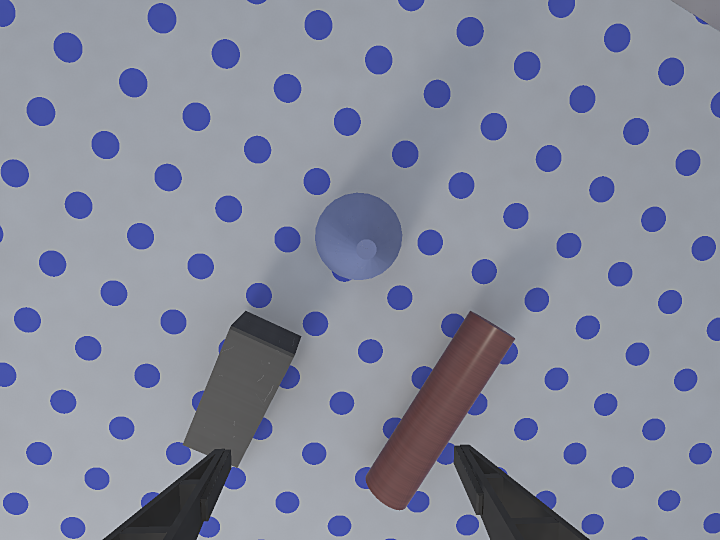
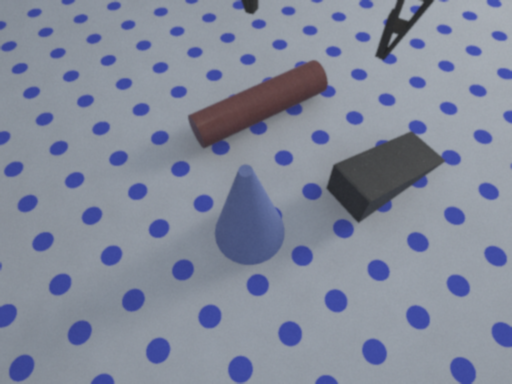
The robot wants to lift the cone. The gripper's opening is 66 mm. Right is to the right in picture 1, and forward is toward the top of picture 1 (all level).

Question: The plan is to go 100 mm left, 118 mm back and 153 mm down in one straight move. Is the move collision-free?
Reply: No.
